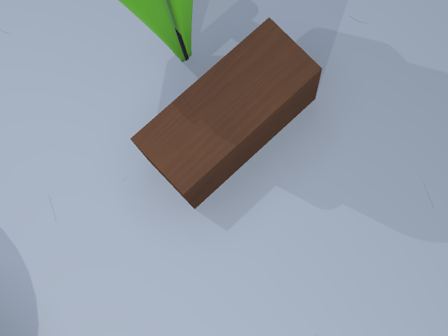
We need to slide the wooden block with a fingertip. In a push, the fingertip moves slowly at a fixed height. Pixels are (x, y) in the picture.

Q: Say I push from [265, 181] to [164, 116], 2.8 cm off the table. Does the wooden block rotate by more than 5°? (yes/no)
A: yes
